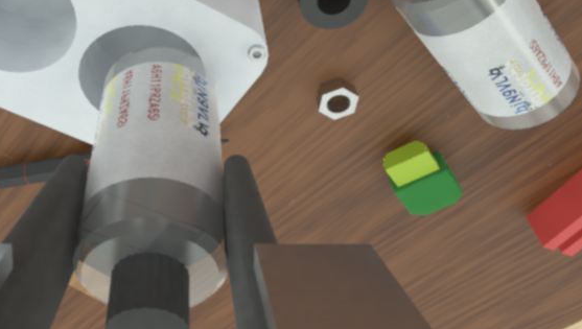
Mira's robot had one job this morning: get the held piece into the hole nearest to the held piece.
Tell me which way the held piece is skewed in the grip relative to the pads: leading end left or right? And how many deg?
0°

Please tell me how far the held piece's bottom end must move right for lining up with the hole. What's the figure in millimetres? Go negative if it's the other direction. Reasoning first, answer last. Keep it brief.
Leading end at (161, 88), hole at (142, 78)
Gap along the axis ≈ 3.2 mm
Pushed straight in, it lands at (161, 81)
Its miss has a component of 19.4 px right
Scale that way ≈ 3.46 px/mm
Offset = 19.4 / 3.46 = 5.6 mm
Answer: -5.6

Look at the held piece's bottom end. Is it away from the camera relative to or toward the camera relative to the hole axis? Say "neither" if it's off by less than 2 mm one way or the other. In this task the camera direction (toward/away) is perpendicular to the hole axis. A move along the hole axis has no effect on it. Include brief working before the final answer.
Leading end at (161, 88), hole at (142, 78)
Gap along the axis ≈ 3.2 mm
Pushed straight in, it lands at (161, 81)
Its miss has a component of 0.9 px away from the camera
Scale that way ≈ 2.73 px/mm
Offset = 0.9 / 2.73 = 0.3 mm
Answer: neither

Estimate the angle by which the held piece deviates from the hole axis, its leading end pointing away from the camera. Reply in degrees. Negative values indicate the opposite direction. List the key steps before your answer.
Leading end at (161, 88)
50 mm back along its center line: (153, 229)
If it were straight, that would be at (153, 229)
The difference has a component of 0.0 px toward the camera
At about 2.91 px/mm, that's 0.0 / 2.91 = 0.0 mm
Its back end leans asin(0.0 / 50) = 0° that way
Answer: 0

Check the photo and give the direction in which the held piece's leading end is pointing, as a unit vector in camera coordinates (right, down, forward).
[0.00, -0.61, 0.79]

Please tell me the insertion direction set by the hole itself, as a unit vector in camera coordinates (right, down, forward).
[0.00, -0.61, 0.79]
